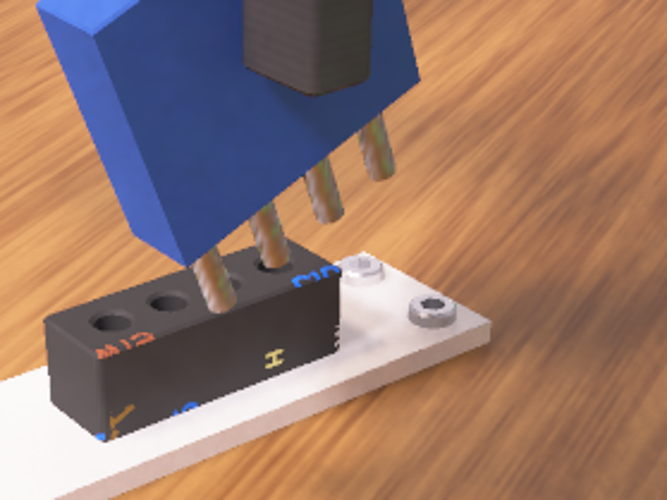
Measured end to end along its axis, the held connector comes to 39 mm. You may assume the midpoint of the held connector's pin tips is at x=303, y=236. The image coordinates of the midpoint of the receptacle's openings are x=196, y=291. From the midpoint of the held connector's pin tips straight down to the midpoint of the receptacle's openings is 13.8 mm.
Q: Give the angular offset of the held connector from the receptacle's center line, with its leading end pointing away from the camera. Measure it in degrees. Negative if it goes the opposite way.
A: 15.0

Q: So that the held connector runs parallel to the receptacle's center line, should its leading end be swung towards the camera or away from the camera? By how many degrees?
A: 15.0° towards

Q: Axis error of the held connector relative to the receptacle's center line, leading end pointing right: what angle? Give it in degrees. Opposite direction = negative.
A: 15.1

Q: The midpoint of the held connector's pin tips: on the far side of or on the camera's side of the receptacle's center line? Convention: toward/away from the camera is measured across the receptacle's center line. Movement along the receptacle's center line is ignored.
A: camera's side

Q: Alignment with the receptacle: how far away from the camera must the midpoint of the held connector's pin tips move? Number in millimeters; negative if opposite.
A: 14.0

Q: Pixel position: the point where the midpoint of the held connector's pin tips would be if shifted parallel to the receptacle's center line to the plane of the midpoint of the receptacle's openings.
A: x=302, y=348

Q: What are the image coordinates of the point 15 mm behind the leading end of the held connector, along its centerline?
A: x=267, y=125

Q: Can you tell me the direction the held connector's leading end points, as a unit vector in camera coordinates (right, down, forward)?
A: [0.25, 0.59, 0.77]

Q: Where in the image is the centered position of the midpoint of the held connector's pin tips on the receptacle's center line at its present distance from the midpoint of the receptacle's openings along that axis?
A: x=193, y=183
